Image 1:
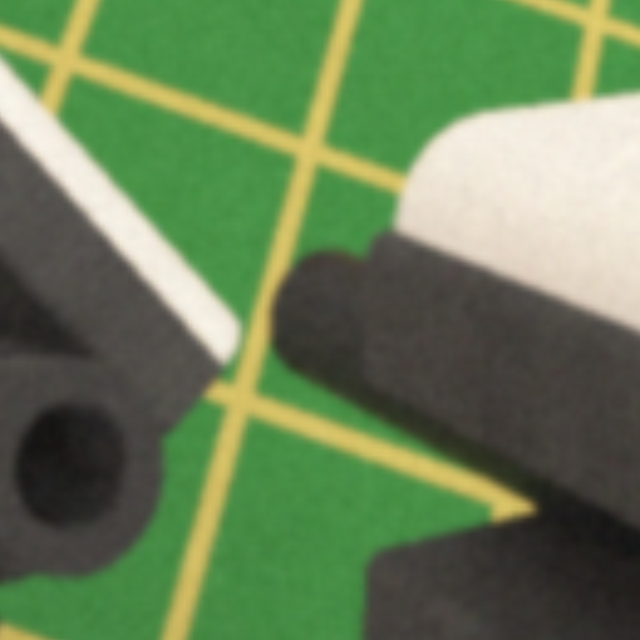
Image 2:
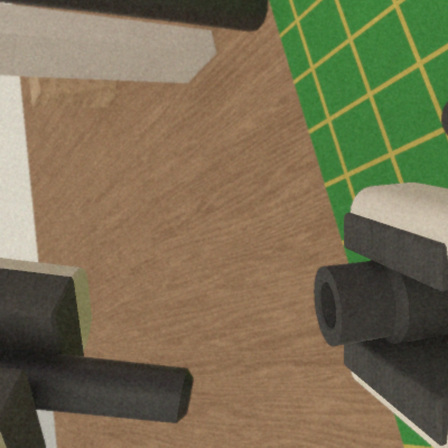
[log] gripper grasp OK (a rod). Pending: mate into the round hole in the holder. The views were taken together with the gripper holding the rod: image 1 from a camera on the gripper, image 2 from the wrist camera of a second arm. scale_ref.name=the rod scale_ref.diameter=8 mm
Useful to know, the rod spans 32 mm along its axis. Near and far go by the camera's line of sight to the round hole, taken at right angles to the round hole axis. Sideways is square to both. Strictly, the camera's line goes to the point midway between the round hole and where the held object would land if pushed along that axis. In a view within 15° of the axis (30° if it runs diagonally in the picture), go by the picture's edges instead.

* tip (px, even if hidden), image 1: (310, 307)
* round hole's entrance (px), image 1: (73, 466)
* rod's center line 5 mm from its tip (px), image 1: (356, 329)
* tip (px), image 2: (190, 395)
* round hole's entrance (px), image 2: (326, 305)
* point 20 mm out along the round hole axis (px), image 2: (226, 320)
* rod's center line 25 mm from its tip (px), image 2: (37, 379)
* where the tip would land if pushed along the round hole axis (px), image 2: (336, 367)
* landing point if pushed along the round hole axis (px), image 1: (119, 316)
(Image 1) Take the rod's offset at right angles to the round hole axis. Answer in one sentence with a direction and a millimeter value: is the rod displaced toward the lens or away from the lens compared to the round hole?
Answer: It is displaced 3 mm away from the lens.
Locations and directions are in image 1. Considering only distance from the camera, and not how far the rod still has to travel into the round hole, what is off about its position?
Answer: It is too far from the camera
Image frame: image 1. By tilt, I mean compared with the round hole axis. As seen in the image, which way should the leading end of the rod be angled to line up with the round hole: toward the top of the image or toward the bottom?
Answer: bottom
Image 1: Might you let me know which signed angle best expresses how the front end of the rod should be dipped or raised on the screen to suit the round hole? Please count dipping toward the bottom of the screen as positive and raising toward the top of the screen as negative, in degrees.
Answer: +16°
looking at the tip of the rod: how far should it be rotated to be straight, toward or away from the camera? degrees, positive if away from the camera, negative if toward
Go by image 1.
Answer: +3°
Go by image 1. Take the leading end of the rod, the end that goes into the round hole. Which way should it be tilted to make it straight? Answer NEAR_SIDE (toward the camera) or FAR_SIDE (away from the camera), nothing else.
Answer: FAR_SIDE
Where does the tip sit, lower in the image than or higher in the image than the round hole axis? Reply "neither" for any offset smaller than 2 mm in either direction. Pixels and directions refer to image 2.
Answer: lower
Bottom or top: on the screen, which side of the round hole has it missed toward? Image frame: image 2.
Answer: bottom
